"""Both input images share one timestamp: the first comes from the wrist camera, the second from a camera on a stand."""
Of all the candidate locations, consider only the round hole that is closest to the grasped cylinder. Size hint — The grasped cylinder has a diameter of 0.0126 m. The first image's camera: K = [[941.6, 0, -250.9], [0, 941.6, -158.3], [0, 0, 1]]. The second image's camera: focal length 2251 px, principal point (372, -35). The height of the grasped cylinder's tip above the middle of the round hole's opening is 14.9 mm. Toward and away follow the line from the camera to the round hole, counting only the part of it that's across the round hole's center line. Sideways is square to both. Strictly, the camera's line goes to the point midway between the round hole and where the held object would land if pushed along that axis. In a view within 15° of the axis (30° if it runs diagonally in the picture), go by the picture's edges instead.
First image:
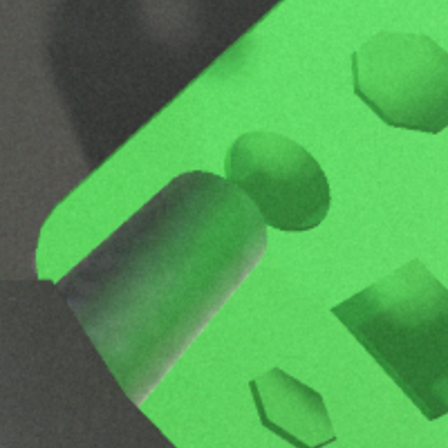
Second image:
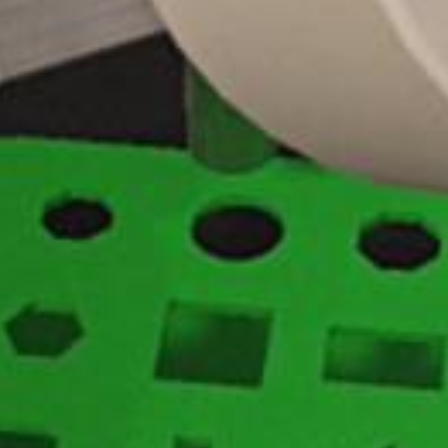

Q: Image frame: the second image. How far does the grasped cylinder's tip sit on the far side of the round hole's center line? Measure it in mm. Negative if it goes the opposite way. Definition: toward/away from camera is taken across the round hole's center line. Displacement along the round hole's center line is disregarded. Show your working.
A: The second image: tip at (233, 146), round hole at (237, 227)
The first image: tip at (216, 217), round hole at (275, 180)
Let g be the gap along the axis, d the offset away from the second image's camera, and s the offset to the right in the second image
s ≈ -0.4 mm
In the second image it looks 11.2 mm out along the axis: 0.72 g + 0.7 d = 11.2
In the first image it looks -0.8 mm across the axis (down is positive): -0.99 d - 0.15 s = -0.8
Solving: g = 14.7 mm, d = 0.9 mm
Answer: +0.9
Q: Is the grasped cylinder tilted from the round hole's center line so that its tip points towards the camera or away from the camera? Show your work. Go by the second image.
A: If it were straight, the grasped cylinder would be seen about 48° from end-on
It's seen about 43° from end-on
Its tail end leans 48 - 43 = 5° towards the camera, so its tip points away from the camera
Answer: Away
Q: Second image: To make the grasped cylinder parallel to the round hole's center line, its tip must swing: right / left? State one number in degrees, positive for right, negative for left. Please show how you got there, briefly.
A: Tip at (233, 146)
10 mm back along its center line: (233, 95)
If it were straight, that would be at (231, 91)
The difference has a component of 1.8 px right
At about 7.37 px/mm, that's 1.8 / 7.37 = 0.2 mm
Its tail end leans asin(0.2 / 10) = 1° that way, so its tip points left
Answer: +1
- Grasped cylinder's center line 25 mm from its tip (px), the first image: (124, 312)
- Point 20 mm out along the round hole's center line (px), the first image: (203, 236)
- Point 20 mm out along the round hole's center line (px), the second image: (235, 122)
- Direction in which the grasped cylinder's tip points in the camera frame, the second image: [-0.05, 0.74, 0.67]
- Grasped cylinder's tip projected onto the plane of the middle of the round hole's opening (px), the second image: (235, 223)
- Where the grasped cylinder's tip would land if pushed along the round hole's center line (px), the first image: (268, 177)
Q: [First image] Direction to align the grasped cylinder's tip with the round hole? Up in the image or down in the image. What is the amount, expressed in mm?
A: Down, 0.8 mm
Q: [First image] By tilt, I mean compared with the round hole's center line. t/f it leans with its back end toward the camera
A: true
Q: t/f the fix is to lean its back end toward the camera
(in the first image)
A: false
